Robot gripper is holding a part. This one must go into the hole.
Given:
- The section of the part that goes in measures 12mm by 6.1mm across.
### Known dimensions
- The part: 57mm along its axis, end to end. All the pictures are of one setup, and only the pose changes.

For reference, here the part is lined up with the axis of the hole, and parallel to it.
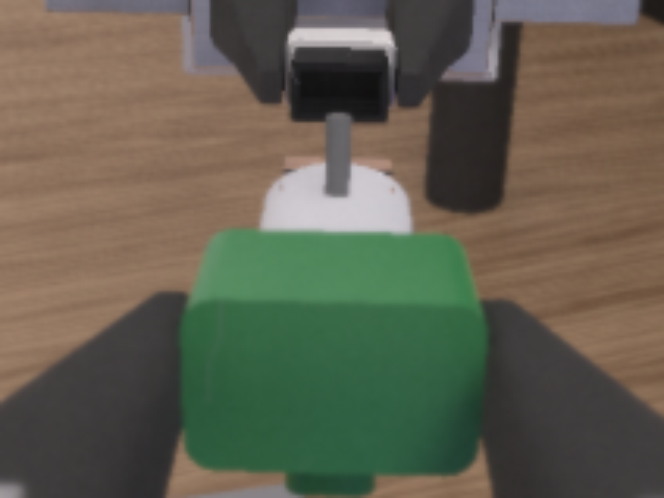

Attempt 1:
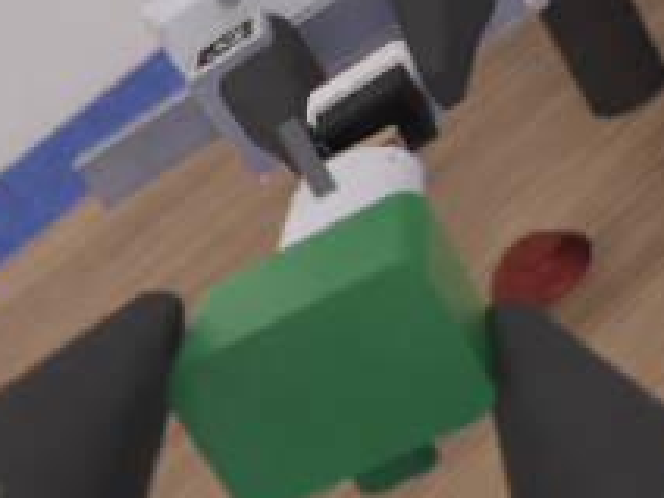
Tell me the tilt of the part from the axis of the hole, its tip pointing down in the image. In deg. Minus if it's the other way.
-2.0
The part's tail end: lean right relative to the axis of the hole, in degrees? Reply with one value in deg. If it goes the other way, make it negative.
-3.2
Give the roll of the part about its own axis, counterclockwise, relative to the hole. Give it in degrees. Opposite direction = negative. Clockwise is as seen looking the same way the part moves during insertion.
-3.2
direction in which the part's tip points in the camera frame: [0.07, -0.39, 0.92]

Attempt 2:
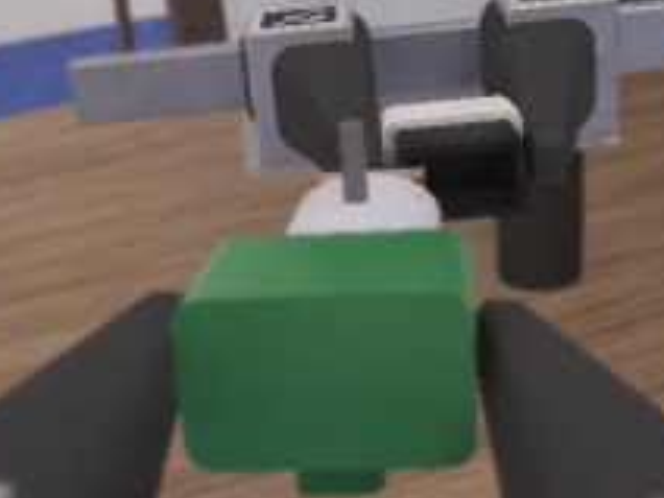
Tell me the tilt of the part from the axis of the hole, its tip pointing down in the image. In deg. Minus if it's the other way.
-2.2
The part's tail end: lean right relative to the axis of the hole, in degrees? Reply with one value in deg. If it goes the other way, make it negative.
-4.7
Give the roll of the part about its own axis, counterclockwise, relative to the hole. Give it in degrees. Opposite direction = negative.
-1.6
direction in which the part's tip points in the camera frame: [0.10, -0.32, 0.94]

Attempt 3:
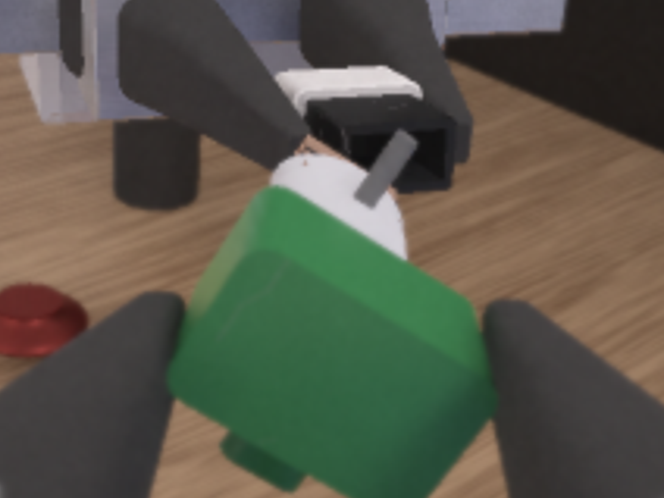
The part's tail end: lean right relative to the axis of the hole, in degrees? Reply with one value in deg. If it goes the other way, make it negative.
-20.4
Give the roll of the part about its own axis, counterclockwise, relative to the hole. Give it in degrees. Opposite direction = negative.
-31.8
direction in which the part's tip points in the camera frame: [0.01, -0.36, 0.93]

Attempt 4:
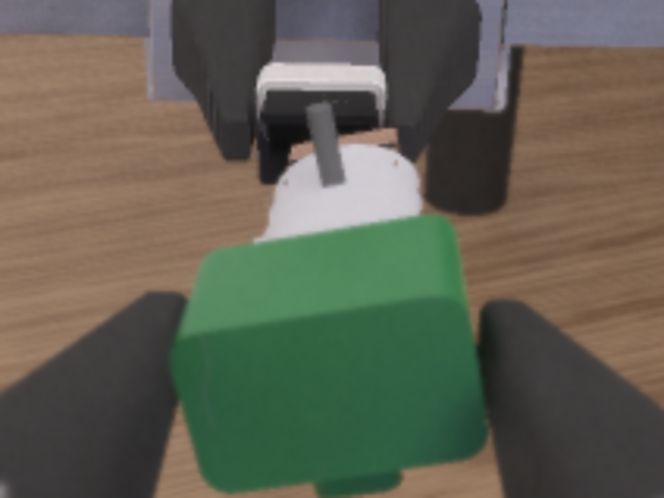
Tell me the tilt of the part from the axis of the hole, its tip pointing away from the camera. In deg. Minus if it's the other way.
-2.6
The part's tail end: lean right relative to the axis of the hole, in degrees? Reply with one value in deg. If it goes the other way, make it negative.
-1.4
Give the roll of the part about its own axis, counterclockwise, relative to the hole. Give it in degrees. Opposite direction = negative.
+12.2
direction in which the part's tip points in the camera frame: [0.04, -0.41, 0.91]

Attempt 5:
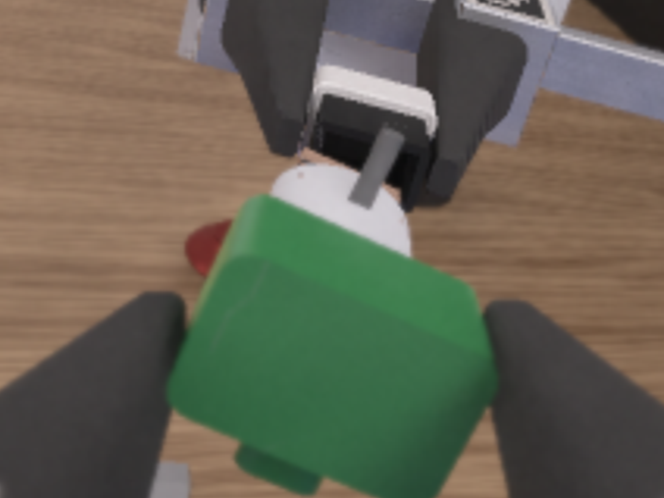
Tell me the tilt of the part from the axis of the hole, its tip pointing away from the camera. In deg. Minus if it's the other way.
+4.4
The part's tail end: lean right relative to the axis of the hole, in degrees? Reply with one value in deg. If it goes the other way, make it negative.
+0.3
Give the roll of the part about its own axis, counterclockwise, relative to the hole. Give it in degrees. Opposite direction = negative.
-10.0
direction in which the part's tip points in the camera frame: [0.02, -0.34, 0.94]

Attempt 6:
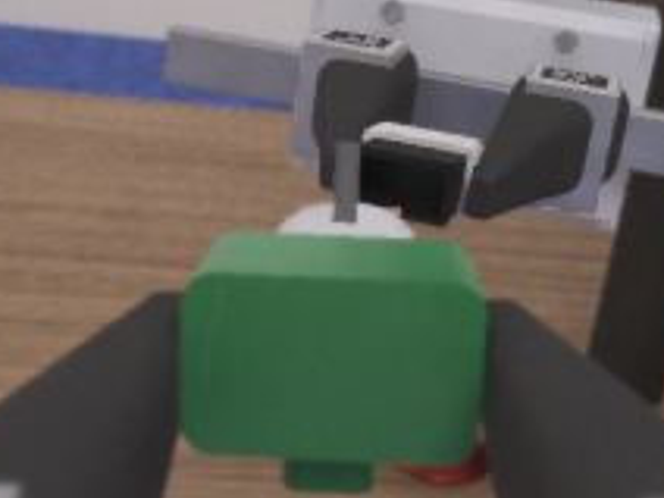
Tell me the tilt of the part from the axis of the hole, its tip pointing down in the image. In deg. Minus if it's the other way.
-1.2
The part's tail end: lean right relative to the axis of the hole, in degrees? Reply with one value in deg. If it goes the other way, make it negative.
+10.4
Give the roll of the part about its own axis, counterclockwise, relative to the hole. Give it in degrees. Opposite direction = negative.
+7.2
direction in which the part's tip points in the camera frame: [0.04, -0.23, 0.97]

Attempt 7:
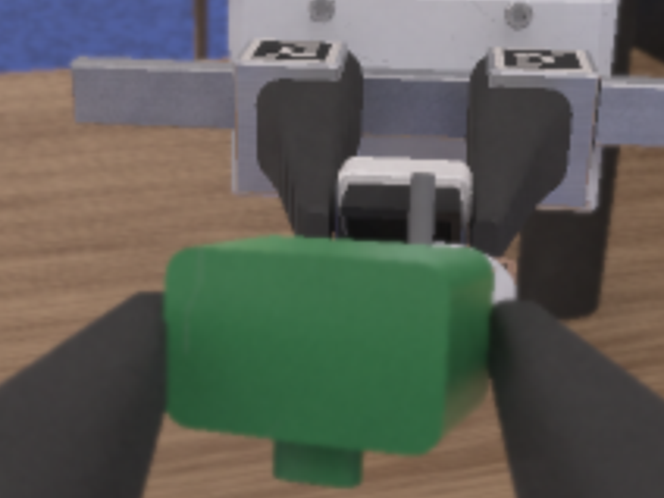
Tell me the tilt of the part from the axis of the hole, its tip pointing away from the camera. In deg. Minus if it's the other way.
+11.3
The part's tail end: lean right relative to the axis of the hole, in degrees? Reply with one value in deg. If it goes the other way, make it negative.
-14.1
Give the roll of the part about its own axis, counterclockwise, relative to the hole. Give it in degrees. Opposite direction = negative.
+1.5
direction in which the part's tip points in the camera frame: [0.33, -0.09, 0.94]
